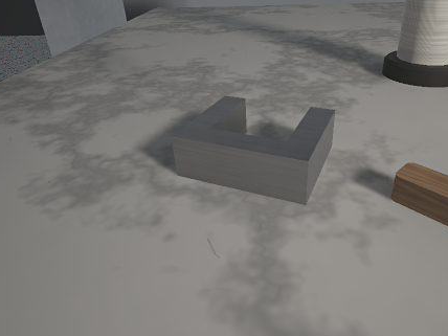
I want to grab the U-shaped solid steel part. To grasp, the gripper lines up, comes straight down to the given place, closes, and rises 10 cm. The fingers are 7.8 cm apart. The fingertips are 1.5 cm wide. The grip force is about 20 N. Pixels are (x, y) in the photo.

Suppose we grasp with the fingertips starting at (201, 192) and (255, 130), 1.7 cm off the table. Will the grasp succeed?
Yes.
